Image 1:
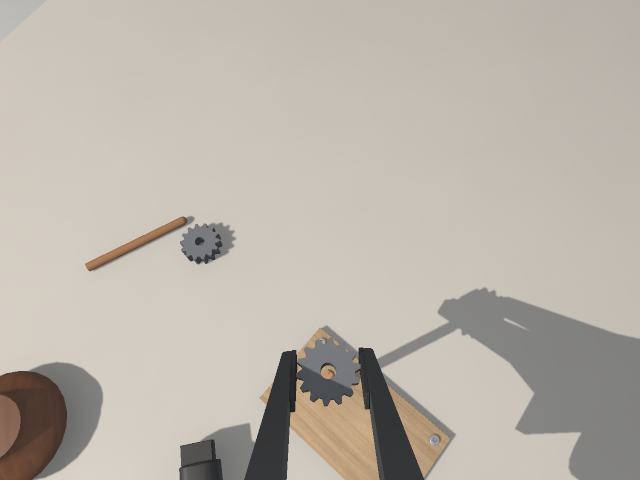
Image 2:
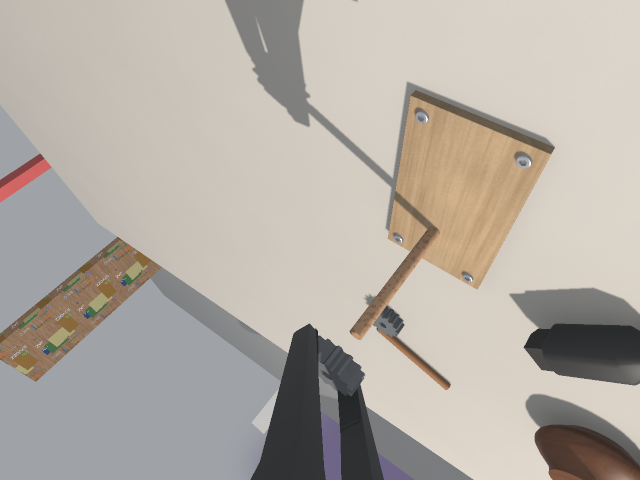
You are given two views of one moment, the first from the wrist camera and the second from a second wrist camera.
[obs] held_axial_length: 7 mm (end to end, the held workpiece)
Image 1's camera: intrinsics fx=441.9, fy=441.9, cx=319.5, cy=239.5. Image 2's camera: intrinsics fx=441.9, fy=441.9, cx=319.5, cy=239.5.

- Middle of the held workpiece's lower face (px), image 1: [328, 373]
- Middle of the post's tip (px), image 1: [328, 376]
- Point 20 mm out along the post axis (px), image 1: [328, 369]
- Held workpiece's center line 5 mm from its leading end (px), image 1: [328, 371]
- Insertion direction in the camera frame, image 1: [0.02, 0.39, 0.92]
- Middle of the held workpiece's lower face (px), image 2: [338, 357]
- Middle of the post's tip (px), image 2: [355, 335]
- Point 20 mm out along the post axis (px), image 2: [320, 381]
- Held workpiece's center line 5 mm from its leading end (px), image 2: [330, 368]
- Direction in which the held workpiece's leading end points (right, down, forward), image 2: [0.61, -0.67, 0.43]
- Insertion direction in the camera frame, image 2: [0.61, -0.67, 0.43]
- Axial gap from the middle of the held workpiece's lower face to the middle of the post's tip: 10 mm
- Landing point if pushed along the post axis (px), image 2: [355, 335]
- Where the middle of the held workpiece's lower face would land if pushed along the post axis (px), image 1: [328, 376]

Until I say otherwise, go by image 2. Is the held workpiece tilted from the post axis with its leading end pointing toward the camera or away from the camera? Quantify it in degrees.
0°
